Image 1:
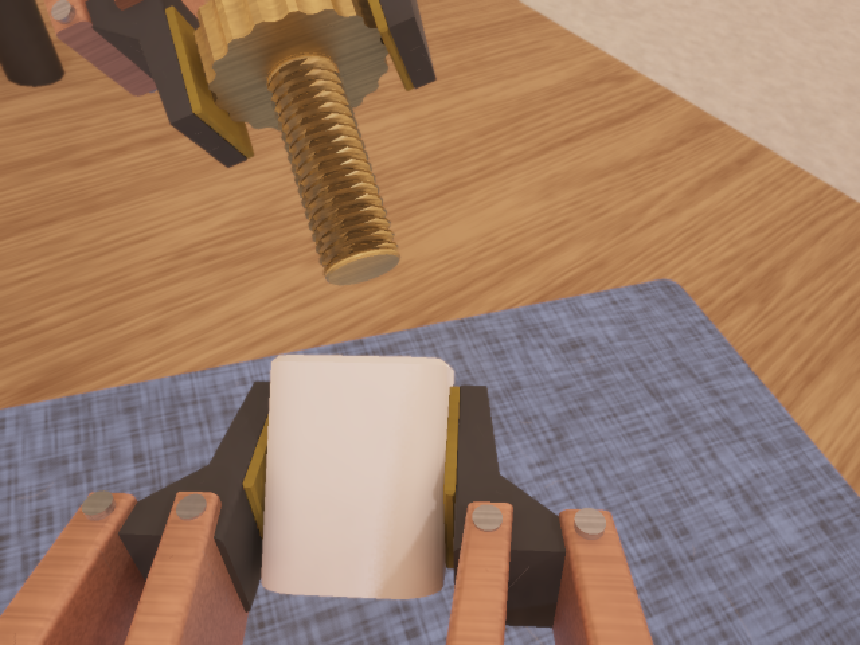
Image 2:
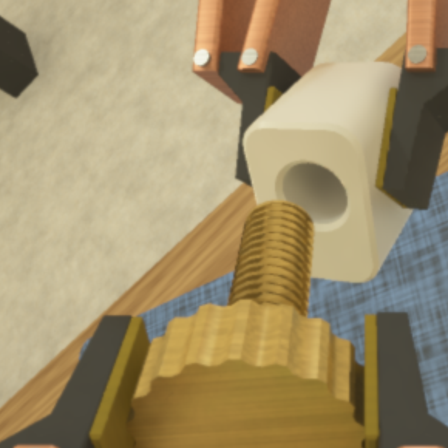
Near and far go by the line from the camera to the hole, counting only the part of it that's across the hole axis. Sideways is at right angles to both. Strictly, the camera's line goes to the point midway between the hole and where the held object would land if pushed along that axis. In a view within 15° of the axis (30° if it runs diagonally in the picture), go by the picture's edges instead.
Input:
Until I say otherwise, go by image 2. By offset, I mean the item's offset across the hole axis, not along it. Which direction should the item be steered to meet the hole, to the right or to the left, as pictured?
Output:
It should be steered to the right.
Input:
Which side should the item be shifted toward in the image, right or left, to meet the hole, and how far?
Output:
Right, 1.5 mm
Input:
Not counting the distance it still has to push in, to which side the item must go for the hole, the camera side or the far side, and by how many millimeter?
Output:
To the far side, 2.0 mm.
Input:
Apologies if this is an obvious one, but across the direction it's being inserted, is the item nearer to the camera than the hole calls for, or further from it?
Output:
nearer
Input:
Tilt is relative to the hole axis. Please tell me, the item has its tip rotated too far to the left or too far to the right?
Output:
Too far to the left.
